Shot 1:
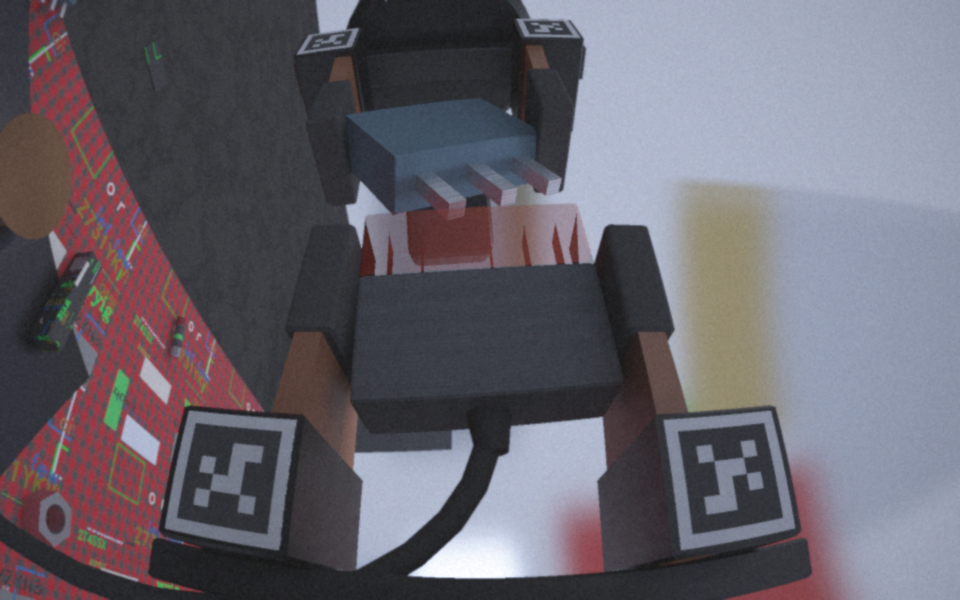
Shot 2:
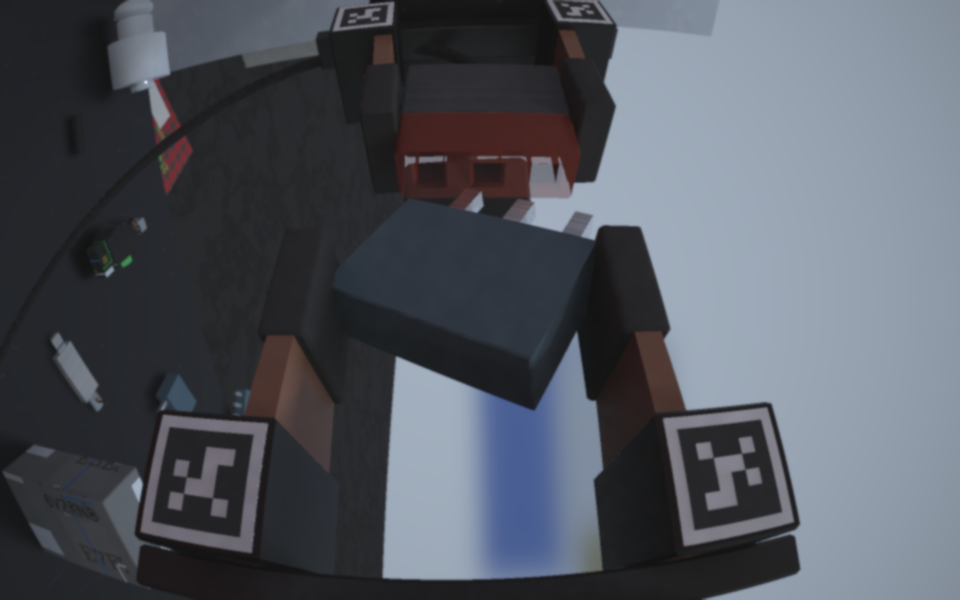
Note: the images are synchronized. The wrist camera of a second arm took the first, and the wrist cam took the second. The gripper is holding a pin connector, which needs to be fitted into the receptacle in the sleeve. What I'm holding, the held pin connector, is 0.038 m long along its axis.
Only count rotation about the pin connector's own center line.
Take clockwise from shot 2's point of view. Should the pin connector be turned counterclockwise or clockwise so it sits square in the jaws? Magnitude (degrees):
Clockwise, 9 degrees
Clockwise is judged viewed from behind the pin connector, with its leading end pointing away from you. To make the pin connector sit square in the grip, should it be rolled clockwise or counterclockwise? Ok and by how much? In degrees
Clockwise, 9 degrees
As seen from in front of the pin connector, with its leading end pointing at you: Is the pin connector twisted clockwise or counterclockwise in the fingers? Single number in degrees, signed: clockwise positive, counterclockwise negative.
+9
